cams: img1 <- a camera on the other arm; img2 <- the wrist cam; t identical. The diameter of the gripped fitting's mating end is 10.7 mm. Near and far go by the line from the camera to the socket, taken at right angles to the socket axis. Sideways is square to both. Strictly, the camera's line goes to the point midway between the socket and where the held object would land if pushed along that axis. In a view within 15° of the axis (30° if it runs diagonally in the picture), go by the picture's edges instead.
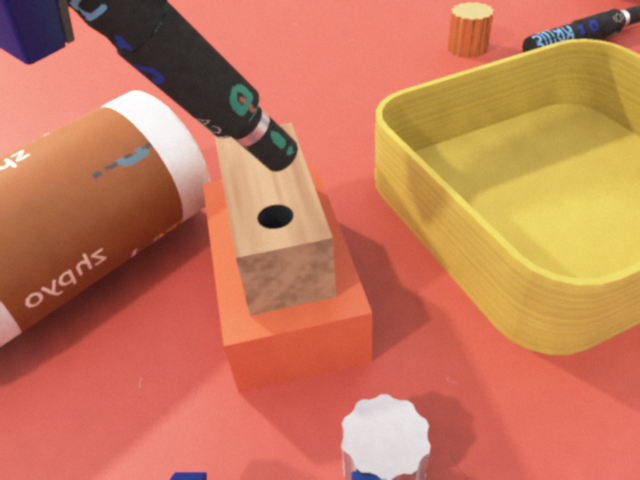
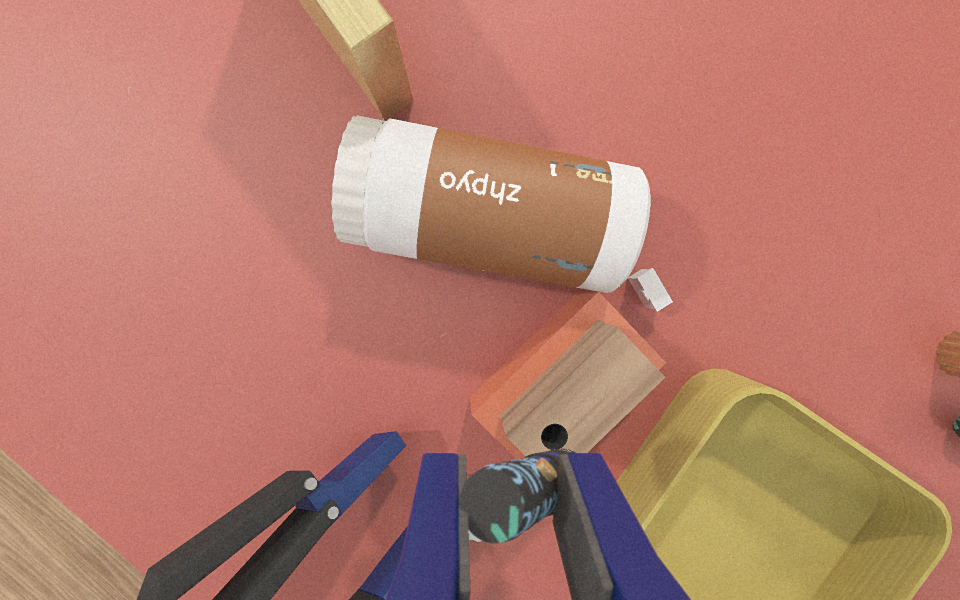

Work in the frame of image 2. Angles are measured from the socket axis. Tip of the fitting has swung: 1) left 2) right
2
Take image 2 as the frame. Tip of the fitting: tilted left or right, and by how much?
Right by 12°
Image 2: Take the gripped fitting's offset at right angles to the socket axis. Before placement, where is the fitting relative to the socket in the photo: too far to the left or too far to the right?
It's too far to the right.
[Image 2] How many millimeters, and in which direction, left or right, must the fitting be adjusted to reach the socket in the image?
1 mm, left
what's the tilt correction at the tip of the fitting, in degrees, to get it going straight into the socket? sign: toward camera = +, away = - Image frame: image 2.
+30°
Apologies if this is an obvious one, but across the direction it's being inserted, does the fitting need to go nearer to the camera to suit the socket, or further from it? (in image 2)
nearer
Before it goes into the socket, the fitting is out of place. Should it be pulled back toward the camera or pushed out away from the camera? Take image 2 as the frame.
Pulled back
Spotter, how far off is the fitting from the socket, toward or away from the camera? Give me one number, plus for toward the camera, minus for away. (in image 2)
-4 mm
